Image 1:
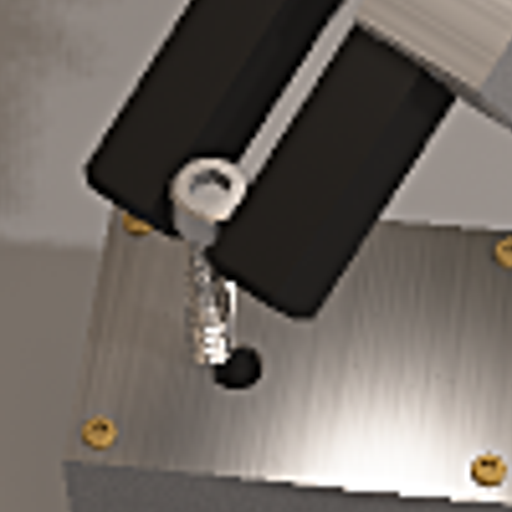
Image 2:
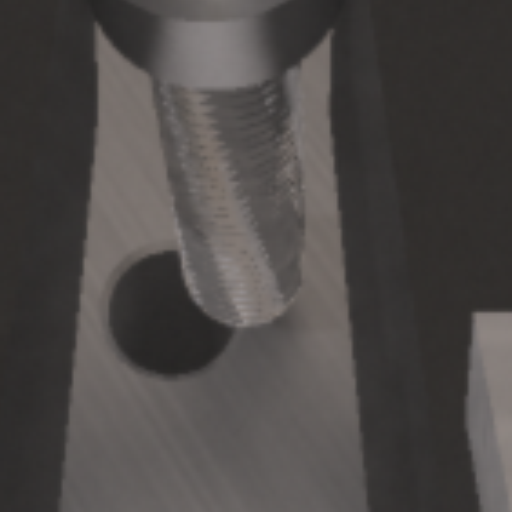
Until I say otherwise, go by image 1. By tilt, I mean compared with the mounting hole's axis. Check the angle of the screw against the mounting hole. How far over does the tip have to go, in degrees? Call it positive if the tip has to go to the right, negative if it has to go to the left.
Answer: +2°
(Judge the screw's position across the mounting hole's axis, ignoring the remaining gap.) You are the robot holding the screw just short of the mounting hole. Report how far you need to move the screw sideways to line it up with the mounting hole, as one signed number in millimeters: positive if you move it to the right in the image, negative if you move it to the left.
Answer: +4.3 mm
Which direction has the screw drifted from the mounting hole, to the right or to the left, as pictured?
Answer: It has drifted to the left.
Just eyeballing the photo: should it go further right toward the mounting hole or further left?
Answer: It should go further right.
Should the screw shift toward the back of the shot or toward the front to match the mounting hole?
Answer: Toward the front
